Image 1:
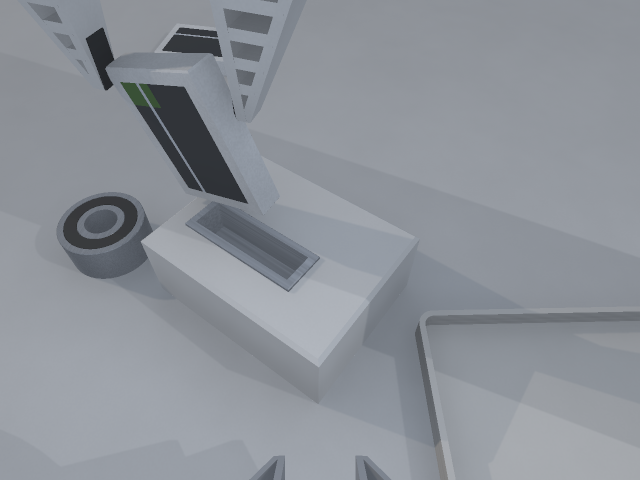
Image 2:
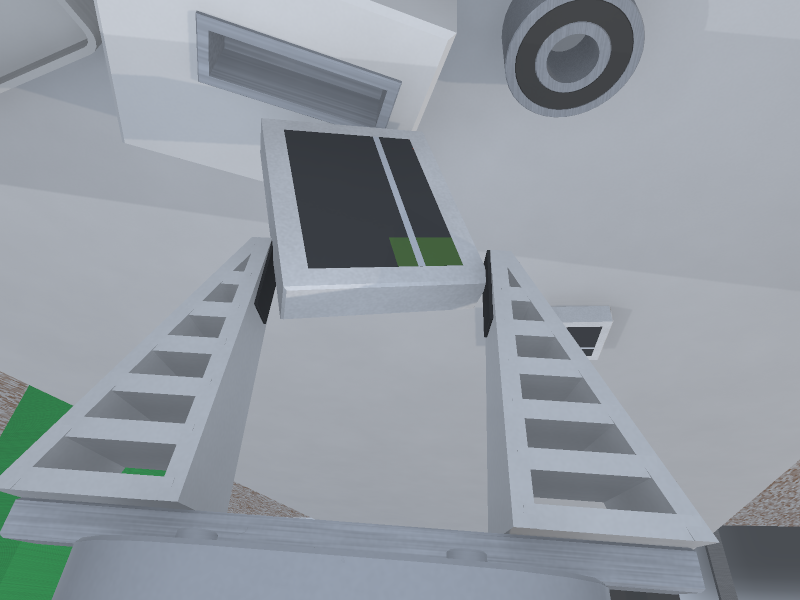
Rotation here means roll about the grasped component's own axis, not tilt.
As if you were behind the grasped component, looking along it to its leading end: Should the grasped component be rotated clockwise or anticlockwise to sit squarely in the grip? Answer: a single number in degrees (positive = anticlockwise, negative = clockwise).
+14
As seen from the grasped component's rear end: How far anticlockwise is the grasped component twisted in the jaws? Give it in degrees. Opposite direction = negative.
-14
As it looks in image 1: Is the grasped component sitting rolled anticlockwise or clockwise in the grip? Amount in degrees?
Clockwise, 14°
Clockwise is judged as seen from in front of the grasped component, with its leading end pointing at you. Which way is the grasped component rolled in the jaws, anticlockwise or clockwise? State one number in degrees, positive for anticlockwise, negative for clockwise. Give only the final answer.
+14
